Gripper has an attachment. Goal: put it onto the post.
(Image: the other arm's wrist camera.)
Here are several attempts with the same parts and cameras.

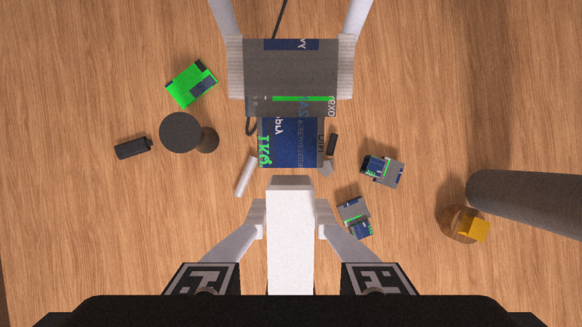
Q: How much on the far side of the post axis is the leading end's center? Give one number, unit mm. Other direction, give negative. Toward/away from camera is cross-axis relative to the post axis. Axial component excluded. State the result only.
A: 0
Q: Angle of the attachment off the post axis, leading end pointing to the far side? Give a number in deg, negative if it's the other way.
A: 0
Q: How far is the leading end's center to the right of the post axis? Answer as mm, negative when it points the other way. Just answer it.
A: 0
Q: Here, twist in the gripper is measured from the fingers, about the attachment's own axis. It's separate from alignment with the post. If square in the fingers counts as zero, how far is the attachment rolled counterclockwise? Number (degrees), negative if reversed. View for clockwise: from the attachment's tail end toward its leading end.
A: 0
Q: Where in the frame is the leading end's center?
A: (290, 161)

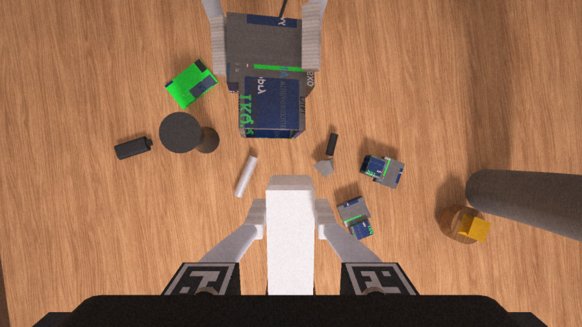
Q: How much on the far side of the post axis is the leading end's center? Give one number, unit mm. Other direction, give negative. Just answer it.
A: 1
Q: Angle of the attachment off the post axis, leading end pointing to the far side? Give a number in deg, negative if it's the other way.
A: -14
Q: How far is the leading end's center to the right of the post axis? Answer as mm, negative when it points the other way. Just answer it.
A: -11
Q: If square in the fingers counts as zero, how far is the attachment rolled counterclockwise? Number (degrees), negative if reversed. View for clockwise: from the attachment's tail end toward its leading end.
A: 25
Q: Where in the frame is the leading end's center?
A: (270, 134)

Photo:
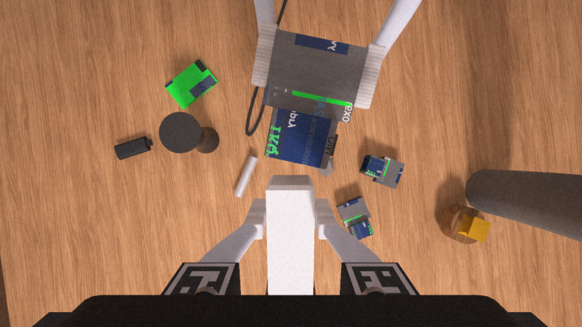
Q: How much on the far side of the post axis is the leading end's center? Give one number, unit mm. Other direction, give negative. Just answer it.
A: 3
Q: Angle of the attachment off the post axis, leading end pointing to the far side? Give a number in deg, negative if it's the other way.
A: 0
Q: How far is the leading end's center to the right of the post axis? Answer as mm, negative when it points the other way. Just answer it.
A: 3
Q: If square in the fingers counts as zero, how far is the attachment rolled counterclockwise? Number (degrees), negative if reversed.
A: 0
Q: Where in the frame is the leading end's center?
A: (296, 157)

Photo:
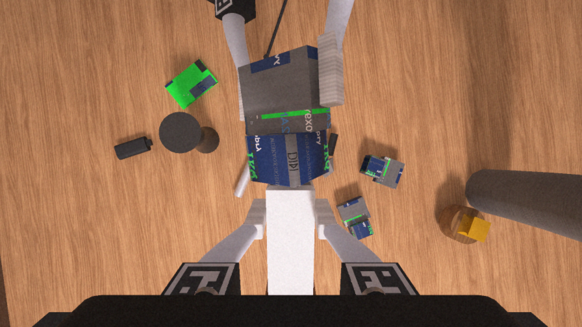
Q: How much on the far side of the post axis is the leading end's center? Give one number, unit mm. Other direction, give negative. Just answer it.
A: -2
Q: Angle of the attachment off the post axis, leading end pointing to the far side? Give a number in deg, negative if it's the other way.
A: 0
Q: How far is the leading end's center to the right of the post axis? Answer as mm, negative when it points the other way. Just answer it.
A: 0
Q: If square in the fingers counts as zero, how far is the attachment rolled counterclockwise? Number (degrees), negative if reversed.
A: -1
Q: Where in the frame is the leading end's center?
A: (290, 175)

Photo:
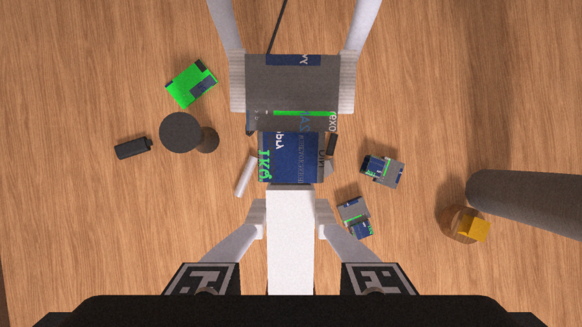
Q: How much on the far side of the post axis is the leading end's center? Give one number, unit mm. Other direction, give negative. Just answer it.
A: -2
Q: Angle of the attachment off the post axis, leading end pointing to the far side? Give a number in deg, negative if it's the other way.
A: -1
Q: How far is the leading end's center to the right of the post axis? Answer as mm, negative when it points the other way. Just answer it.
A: 0
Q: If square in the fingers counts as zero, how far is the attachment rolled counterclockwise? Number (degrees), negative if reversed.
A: 0
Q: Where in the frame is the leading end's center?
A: (291, 175)

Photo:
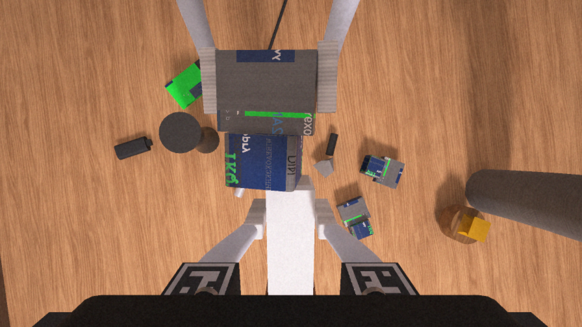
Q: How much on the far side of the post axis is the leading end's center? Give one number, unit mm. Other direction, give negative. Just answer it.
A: -10
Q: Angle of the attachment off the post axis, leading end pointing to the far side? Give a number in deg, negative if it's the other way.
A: 0
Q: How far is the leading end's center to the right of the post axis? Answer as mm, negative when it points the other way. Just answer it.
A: -12
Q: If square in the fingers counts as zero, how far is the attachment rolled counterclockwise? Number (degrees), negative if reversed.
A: 0
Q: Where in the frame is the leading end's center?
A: (267, 180)

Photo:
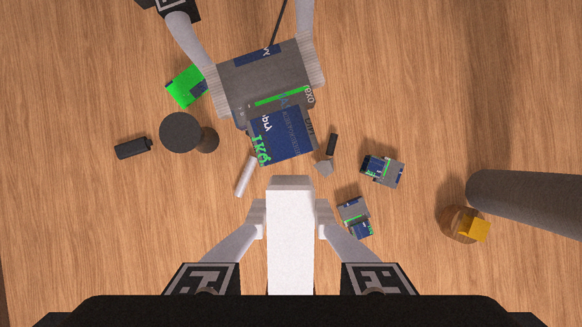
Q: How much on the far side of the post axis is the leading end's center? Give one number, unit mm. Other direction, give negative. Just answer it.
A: 5
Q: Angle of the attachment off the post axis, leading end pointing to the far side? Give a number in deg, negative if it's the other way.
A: -11
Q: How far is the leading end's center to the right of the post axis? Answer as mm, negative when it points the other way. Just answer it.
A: 0
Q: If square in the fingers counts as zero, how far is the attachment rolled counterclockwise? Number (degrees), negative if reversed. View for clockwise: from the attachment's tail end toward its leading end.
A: 2
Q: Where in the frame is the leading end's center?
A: (290, 158)

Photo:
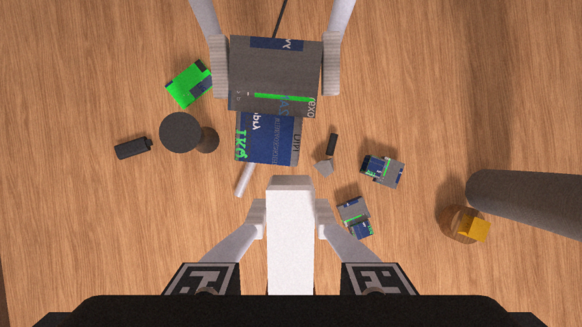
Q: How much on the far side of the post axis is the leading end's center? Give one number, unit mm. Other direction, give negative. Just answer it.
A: 4
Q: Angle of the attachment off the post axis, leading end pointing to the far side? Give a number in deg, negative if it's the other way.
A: 1
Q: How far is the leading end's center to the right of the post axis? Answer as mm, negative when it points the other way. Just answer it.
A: -11
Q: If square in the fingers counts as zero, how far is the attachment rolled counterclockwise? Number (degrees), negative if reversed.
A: -4
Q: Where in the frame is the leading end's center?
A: (269, 158)
